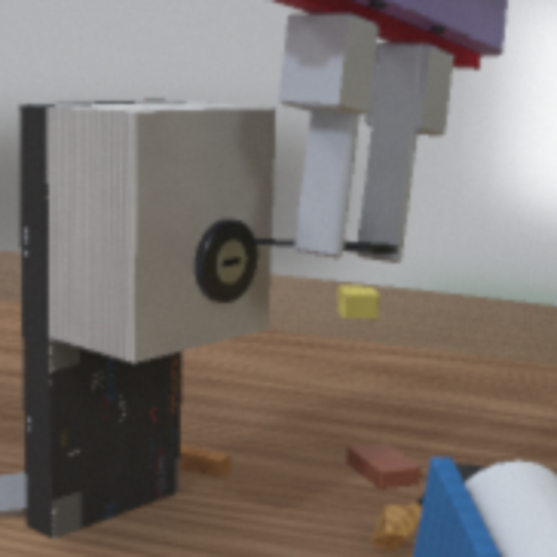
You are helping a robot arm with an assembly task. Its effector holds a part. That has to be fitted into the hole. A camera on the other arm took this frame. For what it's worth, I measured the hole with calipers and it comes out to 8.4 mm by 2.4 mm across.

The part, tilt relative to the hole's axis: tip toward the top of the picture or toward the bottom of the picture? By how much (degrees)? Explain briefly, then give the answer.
Tip at [253, 241]
30 mm back along its center line: [336, 245]
If it were straight, that would be at [327, 255]
The difference has a component of 11.1 px toward the top of the picture
At about 3.26 px/mm, that's 11.1 / 3.26 = 3.4 mm
Its tail end leans asin(3.4 / 30) = 7° that way, so its tip points toward the bottom of the picture
So: Down, 7°
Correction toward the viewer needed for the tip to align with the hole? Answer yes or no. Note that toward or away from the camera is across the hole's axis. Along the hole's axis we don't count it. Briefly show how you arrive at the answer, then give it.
Tip at [253, 241], hole at [231, 262]
Gap along the axis ≈ 0.4 mm
Pushed straight in, it lands at [252, 241]
Its miss has a component of 16.6 px away from the viewer
Scale that way ≈ 2.01 px/mm
Offset = 16.6 / 2.01 = 8.3 mm
So: Yes
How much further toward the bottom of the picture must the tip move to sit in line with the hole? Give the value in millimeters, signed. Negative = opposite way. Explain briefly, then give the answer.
Tip at [253, 241], hole at [231, 262]
Gap along the axis ≈ 0.4 mm
Pushed straight in, it lands at [252, 241]
Its miss has a component of 24.2 px toward the top of the picture
Scale that way ≈ 3.12 px/mm
Offset = 24.2 / 3.12 = 7.8 mm
So: 7.8
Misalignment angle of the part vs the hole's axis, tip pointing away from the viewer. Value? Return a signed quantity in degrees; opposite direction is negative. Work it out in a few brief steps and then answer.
Tip at [253, 241]
30 mm back along its center line: [336, 245]
If it were straight, that would be at [327, 255]
The difference has a component of 7.7 px away from the viewer
At about 1.89 px/mm, that's 7.7 / 1.89 = 4.1 mm
Its tail end leans asin(4.1 / 30) = 8° that way, so its tip points toward the viewer
So: -8
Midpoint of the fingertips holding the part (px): [349, 257]
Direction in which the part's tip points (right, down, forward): [-0.78, -0.13, 0.61]
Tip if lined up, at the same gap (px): [232, 262]
